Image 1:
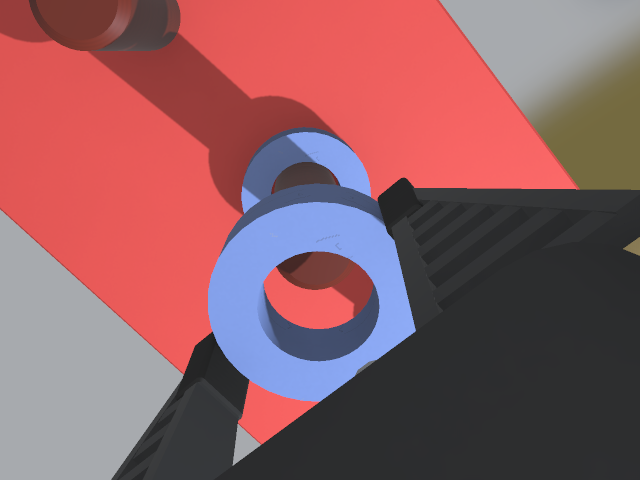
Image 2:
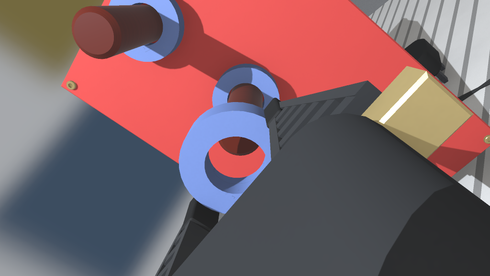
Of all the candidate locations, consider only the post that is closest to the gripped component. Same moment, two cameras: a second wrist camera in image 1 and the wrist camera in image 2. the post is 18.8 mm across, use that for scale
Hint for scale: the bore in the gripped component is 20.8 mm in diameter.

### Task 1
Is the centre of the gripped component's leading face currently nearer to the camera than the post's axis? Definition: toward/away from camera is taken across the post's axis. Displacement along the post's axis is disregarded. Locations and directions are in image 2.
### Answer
yes
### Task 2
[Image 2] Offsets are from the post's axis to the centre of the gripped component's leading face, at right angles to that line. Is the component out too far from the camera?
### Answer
No
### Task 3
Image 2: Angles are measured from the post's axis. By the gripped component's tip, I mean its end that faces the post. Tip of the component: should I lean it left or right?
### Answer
Right.
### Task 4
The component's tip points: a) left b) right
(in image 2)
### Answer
a
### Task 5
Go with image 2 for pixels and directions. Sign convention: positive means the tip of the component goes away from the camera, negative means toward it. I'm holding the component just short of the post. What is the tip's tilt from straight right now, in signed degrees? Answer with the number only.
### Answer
4
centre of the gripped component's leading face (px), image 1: [318, 280]
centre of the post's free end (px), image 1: [316, 252]
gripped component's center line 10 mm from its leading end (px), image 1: [318, 303]
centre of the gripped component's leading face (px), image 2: [236, 152]
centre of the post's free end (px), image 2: [239, 137]
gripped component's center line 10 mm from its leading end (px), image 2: [236, 164]
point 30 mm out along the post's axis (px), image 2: [232, 174]
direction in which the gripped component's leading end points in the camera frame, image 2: [0.00, -0.35, 0.94]
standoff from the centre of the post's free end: 14.9 mm
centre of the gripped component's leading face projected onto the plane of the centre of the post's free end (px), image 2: [239, 136]
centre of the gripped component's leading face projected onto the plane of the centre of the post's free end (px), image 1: [314, 254]
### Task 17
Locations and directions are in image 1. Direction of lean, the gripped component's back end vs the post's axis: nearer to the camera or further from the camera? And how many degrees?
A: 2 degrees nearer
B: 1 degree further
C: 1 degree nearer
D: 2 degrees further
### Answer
D
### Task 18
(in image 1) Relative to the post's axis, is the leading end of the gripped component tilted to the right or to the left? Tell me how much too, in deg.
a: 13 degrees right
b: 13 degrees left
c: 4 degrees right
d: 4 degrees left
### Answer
c
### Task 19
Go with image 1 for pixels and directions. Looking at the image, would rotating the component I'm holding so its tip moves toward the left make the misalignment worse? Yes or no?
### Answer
No
